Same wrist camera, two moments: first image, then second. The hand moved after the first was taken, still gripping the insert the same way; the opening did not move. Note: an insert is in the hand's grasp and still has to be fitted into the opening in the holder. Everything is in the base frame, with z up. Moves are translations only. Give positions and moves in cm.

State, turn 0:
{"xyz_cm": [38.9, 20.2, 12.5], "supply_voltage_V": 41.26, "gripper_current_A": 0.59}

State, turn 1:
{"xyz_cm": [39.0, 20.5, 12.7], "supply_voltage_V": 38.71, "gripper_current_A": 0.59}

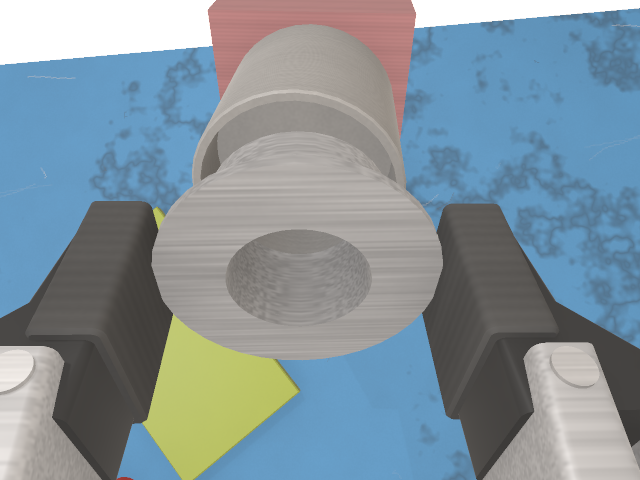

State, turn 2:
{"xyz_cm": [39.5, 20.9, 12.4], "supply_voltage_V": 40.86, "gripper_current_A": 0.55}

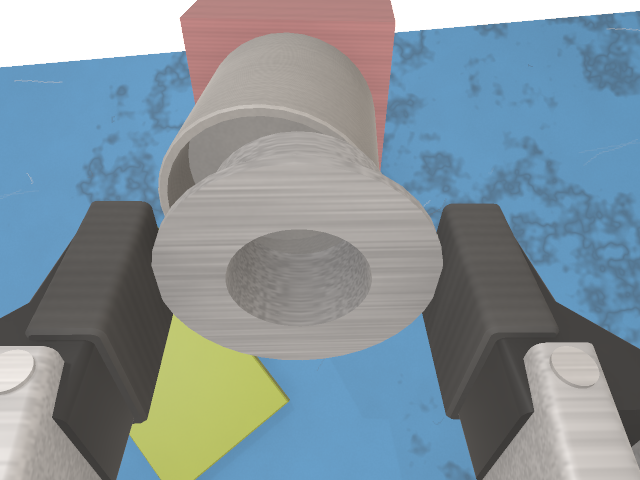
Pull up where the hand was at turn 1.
[39.0, 20.5, 12.7]
